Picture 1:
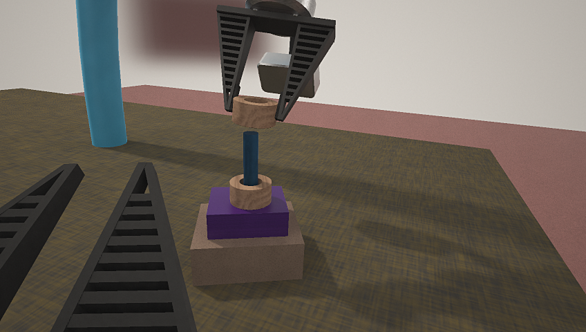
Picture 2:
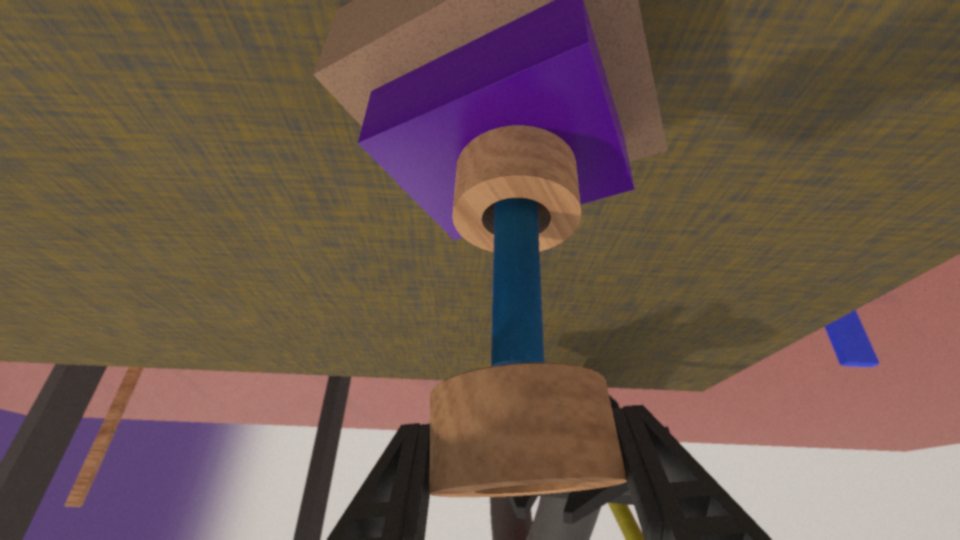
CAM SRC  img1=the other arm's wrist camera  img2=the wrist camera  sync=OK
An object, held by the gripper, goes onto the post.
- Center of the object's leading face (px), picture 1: (253, 122)
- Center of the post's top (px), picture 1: (250, 132)
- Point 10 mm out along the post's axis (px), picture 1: (250, 120)
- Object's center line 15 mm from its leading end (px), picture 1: (255, 104)
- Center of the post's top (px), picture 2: (517, 368)
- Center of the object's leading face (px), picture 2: (517, 391)
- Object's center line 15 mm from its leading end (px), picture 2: (525, 471)
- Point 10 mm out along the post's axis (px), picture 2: (518, 413)
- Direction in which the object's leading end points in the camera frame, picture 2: [-0.05, -0.85, 0.52]
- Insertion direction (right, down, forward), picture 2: [0.03, -0.86, 0.51]
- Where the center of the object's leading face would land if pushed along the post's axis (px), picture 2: (516, 358)
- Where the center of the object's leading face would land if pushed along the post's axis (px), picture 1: (253, 130)

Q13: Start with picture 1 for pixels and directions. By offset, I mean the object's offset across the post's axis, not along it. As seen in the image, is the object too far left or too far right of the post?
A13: Too far right

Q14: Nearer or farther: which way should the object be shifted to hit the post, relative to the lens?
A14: Nearer

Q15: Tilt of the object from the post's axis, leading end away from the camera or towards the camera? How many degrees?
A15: Away, 1°

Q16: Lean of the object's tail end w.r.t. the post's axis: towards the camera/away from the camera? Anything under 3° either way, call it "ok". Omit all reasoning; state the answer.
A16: ok

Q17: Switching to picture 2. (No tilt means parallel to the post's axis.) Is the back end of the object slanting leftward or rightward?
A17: It slants rightward.

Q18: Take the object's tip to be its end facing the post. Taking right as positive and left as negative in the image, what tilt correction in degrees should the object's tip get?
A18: 5°
